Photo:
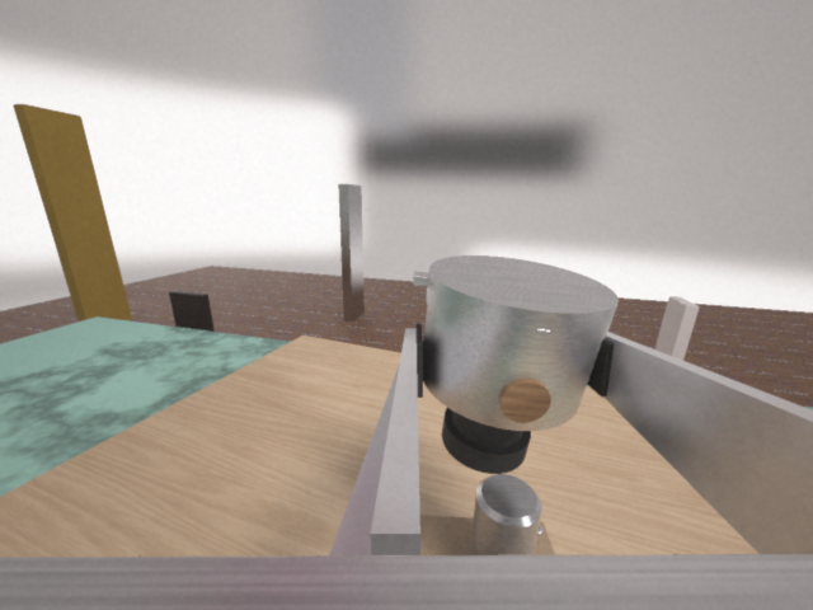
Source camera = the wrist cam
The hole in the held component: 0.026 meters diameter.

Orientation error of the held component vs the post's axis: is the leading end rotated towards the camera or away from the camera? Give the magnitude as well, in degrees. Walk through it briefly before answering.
If it were straight, the held component would be seen about 53° from end-on
It's seen about 49° from end-on
Its rear end leans 53 - 49 = 4° towards the camera, so its leading end points away from the camera
So: away, 4°

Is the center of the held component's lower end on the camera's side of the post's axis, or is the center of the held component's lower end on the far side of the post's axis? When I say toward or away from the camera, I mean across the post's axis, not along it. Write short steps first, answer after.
Leading end at (482, 440), post at (508, 494)
Gap along the axis ≈ 17.7 mm
Pushed straight on, it lands at (479, 475)
Its miss has a component of 11.3 px away from the camera
Scale that way ≈ 1.85 px/mm
Offset = 11.3 / 1.85 = 6.1 mm
So: far side

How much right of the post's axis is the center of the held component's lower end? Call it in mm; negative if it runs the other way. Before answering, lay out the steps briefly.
Leading end at (482, 440), post at (508, 494)
Gap along the axis ≈ 17.7 mm
Pushed straight on, it lands at (479, 475)
Its miss has a component of 31.9 px left
Scale that way ≈ 2.59 px/mm
Offset = 31.9 / 2.59 = 12.3 mm
So: -12.3

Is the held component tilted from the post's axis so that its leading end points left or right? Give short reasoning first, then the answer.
Leading end at (482, 440)
50 mm back along its center line: (507, 328)
If it were straight, that would be at (495, 323)
The difference has a component of 12.9 px right
At about 2.95 px/mm, that's 12.9 / 2.95 = 4.4 mm
Its rear end leans asin(4.4 / 50) = 5° that way, so its leading end points left
So: left
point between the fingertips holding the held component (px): (495, 345)
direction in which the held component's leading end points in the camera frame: [-0.09, 0.91, 0.39]
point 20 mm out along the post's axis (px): (514, 452)
